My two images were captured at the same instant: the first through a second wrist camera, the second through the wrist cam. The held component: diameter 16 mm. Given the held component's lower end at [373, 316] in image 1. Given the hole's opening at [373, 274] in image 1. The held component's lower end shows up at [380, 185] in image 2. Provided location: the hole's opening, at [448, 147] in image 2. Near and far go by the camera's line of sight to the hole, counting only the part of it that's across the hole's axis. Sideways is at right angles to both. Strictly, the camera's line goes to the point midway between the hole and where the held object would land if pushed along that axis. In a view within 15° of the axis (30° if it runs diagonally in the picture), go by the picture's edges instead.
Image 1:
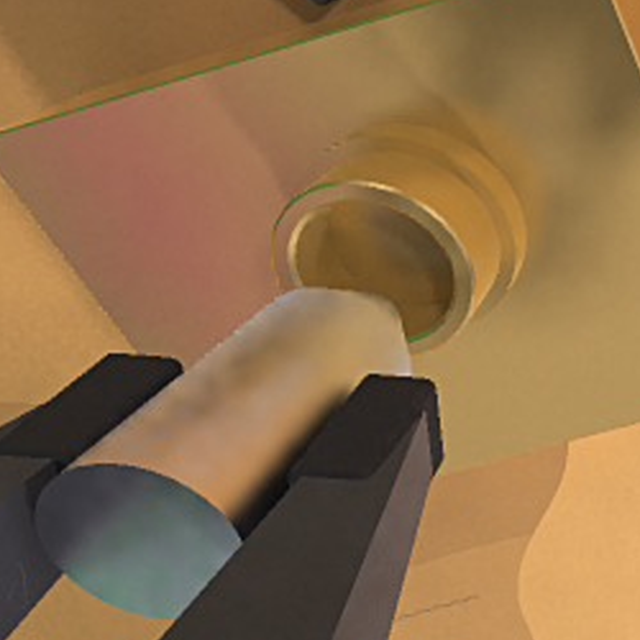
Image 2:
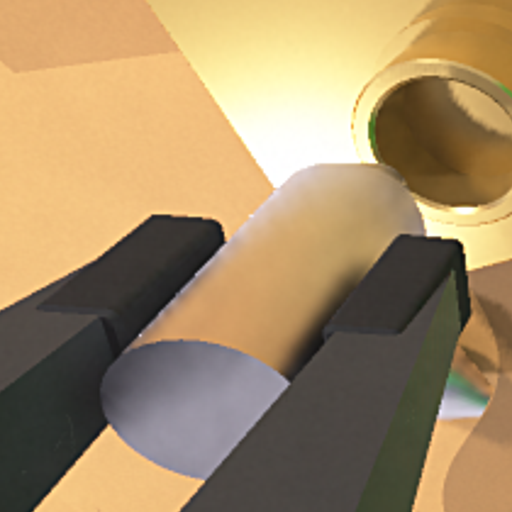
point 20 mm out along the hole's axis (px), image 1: [301, 351]
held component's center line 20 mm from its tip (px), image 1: [284, 405]
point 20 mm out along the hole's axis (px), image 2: [387, 221]
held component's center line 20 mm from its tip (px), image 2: [313, 274]
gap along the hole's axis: 11.2 mm
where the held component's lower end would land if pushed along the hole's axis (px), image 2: [415, 146]
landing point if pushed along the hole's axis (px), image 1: [408, 275]

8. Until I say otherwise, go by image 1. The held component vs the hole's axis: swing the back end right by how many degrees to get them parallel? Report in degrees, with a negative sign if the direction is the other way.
3

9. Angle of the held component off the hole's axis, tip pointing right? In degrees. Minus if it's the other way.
3

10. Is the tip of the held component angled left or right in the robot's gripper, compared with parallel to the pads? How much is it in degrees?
3 deg right

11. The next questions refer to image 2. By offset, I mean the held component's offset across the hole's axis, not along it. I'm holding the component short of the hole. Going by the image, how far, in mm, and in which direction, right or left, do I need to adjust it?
3.1 mm, right
